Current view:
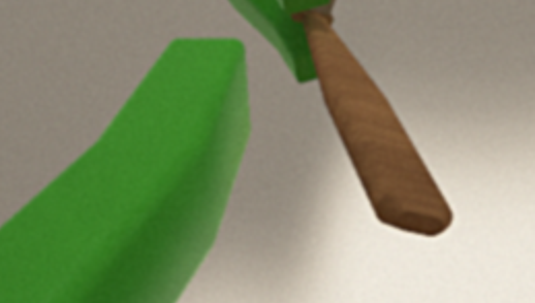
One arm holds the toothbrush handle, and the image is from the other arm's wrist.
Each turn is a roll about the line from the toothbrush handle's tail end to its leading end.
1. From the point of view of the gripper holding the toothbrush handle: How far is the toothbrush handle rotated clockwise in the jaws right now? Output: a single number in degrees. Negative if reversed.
-30

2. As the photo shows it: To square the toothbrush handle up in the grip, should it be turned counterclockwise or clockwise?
Counterclockwise

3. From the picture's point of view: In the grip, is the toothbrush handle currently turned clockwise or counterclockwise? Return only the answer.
Clockwise

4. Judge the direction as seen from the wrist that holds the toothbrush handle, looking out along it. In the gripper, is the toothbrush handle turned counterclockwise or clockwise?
Counterclockwise
